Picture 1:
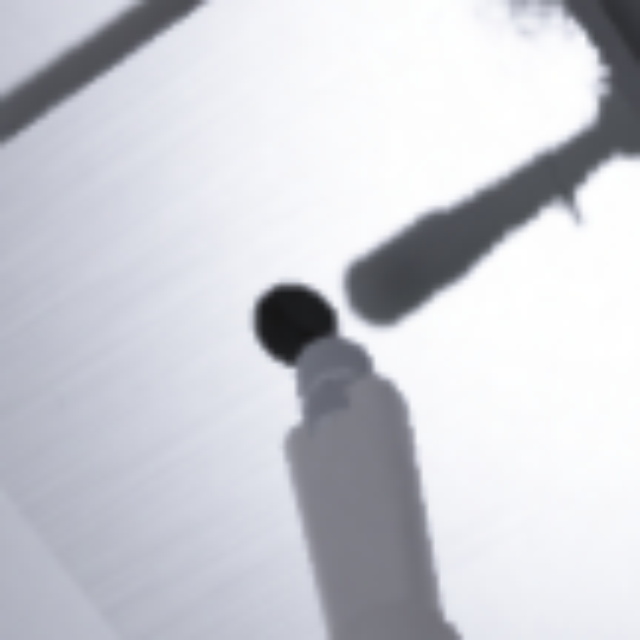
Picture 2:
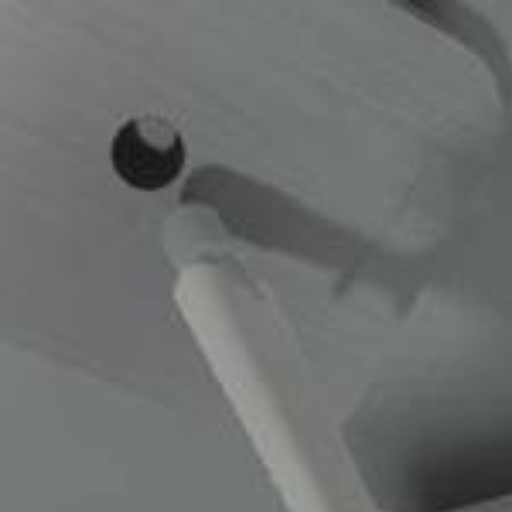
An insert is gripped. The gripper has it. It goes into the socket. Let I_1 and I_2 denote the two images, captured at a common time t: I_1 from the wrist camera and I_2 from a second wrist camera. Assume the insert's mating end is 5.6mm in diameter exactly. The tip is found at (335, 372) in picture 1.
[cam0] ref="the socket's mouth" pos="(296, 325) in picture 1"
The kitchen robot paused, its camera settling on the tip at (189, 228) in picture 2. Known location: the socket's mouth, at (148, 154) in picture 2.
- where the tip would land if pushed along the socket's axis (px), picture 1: (362, 327)
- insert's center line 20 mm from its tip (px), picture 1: (361, 502)
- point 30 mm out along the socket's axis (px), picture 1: (169, 521)
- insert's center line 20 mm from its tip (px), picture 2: (265, 375)
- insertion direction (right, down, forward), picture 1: [0.22, -0.58, 0.78]
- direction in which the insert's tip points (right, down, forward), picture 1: [-0.11, -0.57, 0.81]

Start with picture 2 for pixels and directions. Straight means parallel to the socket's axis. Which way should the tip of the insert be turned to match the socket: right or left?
Right
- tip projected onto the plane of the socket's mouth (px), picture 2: (178, 198)

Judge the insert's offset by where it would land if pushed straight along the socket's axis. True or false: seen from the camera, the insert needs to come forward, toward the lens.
True
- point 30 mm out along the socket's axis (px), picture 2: (193, 280)

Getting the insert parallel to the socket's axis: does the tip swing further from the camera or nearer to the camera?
further

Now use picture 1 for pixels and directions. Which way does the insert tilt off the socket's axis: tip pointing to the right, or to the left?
left

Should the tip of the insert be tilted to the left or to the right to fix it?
The tip should be tilted to the right.
